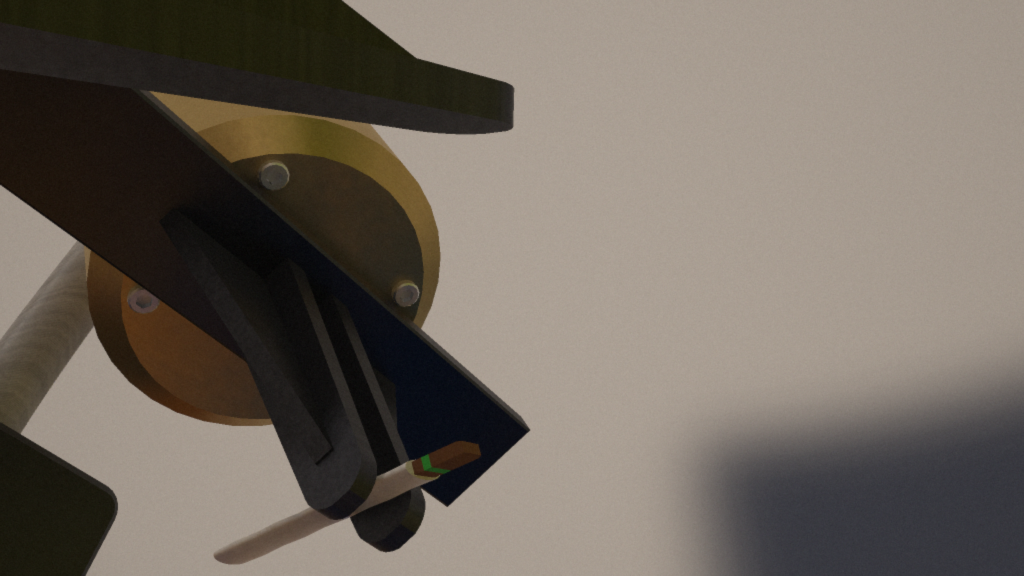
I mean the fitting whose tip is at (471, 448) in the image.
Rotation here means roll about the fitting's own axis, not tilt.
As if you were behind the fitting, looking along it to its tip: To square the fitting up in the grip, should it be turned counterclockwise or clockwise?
Counterclockwise

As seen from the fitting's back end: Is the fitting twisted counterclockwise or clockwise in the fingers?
Clockwise

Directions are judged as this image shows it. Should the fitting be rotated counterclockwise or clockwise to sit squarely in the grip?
Clockwise

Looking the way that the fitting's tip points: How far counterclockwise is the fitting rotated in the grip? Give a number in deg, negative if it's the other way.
-24
